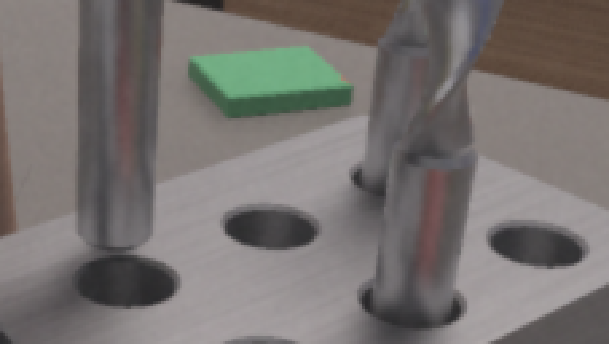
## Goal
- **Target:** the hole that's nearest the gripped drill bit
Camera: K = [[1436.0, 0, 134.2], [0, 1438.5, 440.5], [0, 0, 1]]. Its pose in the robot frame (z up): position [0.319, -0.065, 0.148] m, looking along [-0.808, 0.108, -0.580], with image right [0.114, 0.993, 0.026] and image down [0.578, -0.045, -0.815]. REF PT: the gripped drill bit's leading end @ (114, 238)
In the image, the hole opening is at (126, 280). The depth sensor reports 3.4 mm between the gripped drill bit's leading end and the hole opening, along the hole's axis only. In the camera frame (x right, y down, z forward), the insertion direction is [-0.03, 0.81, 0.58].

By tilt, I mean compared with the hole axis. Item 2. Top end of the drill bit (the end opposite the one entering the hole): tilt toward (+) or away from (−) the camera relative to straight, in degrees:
-3°
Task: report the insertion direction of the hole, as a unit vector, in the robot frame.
[0.00, 0.00, -1.00]
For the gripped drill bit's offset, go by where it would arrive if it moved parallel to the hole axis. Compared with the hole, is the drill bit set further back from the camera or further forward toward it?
Further back
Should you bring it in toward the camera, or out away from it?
In toward the camera
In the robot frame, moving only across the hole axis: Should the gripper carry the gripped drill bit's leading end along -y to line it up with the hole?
No
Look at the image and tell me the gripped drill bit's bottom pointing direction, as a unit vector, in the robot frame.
[0.05, -0.01, -1.00]
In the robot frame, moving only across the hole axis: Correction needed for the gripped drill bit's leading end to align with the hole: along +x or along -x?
+x
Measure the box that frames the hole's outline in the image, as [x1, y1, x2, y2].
[77, 257, 175, 305]
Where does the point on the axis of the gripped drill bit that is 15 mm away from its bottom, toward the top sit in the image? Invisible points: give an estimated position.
(117, 135)
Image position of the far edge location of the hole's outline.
(127, 257)
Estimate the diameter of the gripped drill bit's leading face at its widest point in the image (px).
61
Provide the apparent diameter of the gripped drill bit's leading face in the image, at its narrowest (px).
25
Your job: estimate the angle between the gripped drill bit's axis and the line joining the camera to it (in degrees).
66
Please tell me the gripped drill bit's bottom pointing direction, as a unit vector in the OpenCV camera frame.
[-0.03, 0.85, 0.53]
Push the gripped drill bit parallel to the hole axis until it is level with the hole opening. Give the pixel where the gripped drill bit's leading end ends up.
(114, 259)
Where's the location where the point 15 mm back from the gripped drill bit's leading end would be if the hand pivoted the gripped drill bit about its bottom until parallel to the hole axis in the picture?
(116, 137)
